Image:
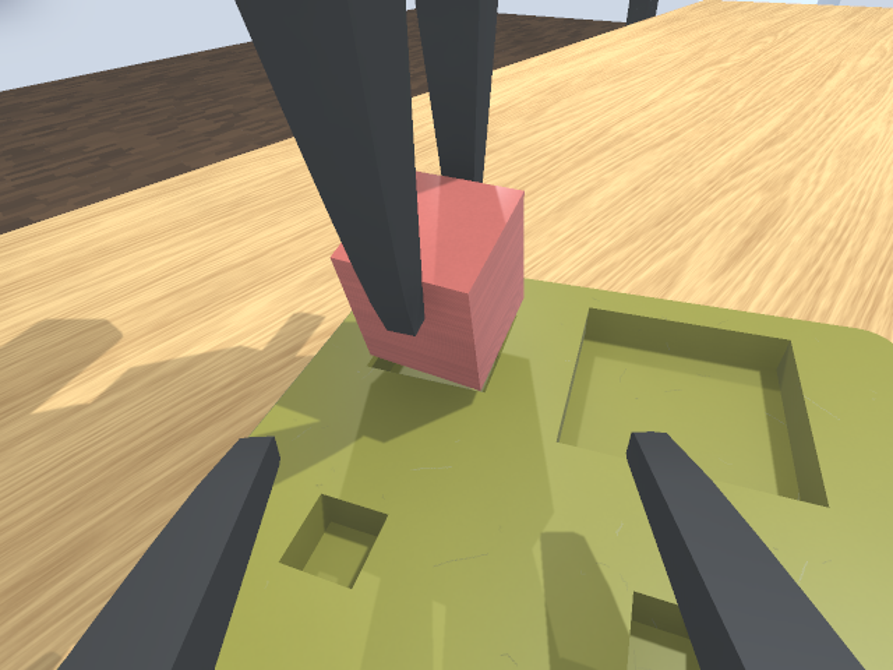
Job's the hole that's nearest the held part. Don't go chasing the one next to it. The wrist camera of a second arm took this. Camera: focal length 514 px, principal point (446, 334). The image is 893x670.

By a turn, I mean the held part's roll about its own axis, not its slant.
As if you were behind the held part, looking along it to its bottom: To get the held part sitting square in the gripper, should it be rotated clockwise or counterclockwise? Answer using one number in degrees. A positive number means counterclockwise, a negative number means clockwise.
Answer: +6
